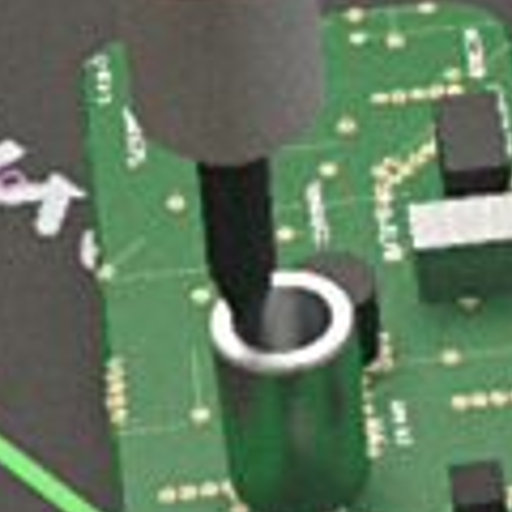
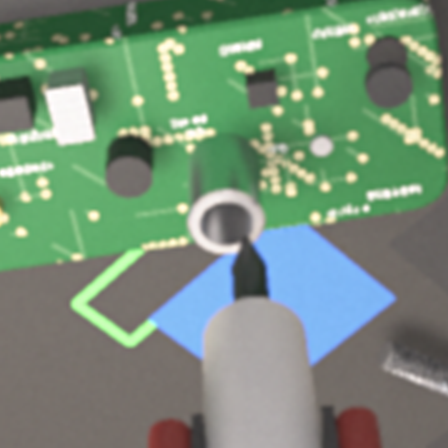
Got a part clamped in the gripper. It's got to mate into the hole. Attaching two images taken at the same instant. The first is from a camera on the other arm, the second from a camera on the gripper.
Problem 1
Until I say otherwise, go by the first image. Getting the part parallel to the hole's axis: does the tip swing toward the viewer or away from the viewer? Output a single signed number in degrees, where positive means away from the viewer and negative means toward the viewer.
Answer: -1
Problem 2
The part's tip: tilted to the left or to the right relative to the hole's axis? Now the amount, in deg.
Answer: Left, 2°
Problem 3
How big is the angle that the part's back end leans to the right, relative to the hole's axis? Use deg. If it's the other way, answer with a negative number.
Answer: 2
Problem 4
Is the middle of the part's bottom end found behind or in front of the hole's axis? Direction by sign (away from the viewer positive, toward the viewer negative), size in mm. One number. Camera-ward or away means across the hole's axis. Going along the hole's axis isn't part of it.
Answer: -2.5
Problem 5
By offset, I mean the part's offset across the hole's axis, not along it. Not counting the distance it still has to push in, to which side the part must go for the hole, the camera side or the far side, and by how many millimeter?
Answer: To the far side, 2.5 mm.
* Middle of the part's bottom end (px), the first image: (249, 343)
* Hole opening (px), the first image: (281, 318)
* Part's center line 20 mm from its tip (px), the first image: (230, 140)
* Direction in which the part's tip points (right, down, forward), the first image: [-0.04, 0.68, 0.73]
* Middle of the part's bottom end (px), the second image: (246, 237)
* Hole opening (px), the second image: (226, 224)
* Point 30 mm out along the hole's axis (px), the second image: (233, 361)
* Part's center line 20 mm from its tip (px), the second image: (253, 321)
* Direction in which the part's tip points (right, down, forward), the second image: [-0.05, -0.48, 0.87]
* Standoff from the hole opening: 0.2 mm
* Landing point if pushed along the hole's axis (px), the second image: (246, 236)
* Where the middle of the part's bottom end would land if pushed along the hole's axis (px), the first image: (249, 344)
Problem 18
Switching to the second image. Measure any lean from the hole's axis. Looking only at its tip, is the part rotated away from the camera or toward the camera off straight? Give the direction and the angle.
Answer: Away from the camera, 2°
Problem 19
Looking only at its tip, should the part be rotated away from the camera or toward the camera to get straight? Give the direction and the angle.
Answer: Toward the camera, 2°
